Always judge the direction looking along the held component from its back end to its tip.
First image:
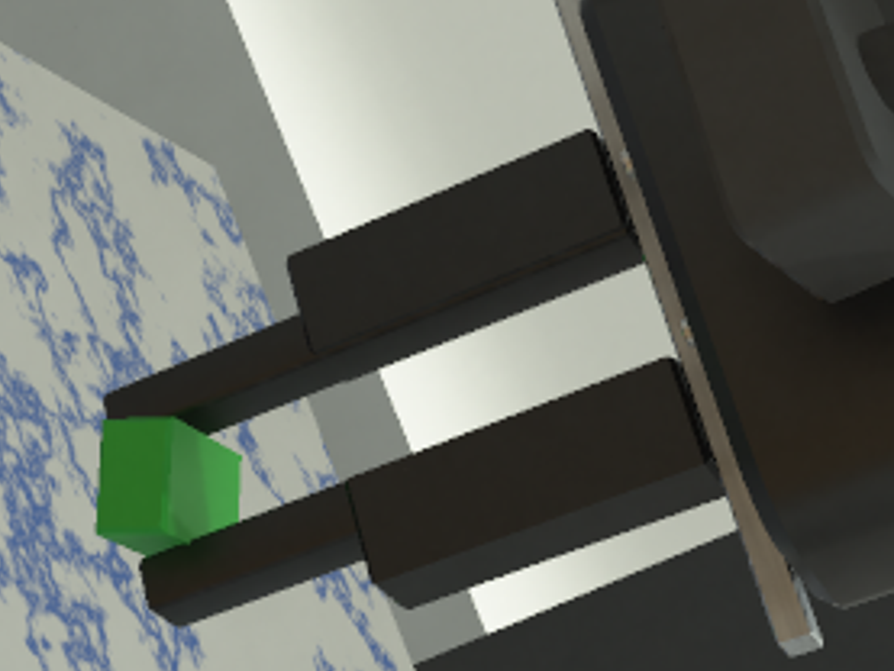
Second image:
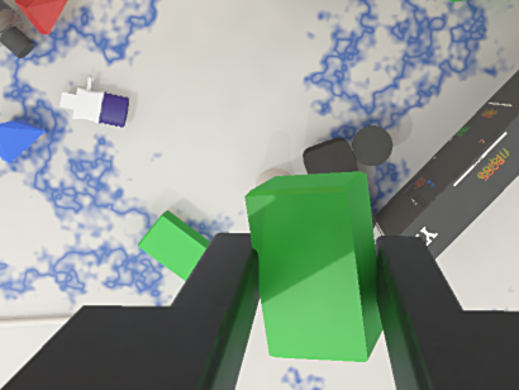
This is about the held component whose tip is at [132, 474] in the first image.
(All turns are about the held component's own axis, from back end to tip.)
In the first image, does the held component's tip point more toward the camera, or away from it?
toward

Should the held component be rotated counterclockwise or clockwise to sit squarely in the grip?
clockwise
